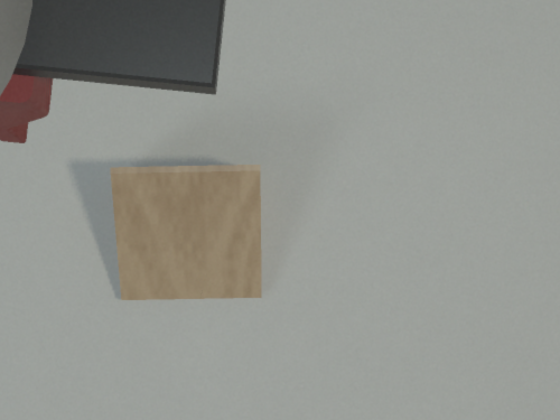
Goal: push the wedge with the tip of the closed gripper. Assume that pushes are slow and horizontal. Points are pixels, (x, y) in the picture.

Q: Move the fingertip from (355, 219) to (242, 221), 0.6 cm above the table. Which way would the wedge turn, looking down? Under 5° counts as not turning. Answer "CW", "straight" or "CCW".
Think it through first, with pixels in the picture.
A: In the picture, it goes mostly left.
The center of mass is at (189, 218).
The push's line passes through the center of mass.
Pushing left, through the center of mass, slides it with almost no turn.
Answer: straight
